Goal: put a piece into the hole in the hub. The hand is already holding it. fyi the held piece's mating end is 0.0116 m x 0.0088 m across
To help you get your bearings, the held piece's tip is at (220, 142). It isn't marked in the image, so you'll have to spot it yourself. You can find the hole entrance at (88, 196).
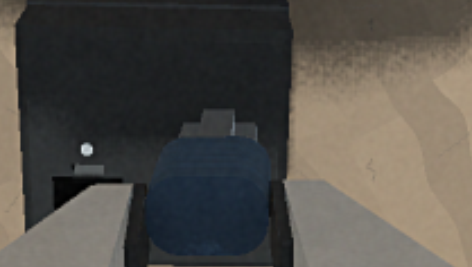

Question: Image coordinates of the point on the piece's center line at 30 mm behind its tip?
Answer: (208, 208)
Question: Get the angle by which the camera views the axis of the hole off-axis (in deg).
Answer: 23°
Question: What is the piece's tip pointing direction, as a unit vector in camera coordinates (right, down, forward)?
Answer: [0.03, -0.36, 0.93]
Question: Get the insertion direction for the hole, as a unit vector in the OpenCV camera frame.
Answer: [-0.04, -0.39, 0.92]
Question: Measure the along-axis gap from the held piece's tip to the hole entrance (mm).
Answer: 8 mm
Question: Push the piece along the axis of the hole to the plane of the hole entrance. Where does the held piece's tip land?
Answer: (219, 127)
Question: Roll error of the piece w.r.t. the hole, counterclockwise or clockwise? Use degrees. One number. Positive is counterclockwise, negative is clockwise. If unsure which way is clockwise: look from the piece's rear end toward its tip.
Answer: 2
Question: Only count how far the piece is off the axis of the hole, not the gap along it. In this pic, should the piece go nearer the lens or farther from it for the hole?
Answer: Farther
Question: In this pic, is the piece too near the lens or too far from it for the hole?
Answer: Too near
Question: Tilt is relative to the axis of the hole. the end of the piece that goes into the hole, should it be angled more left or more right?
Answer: left
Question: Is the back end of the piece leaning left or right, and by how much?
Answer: Left, 4°
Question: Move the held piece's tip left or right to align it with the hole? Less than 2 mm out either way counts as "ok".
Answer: Left
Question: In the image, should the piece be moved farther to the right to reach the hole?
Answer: No
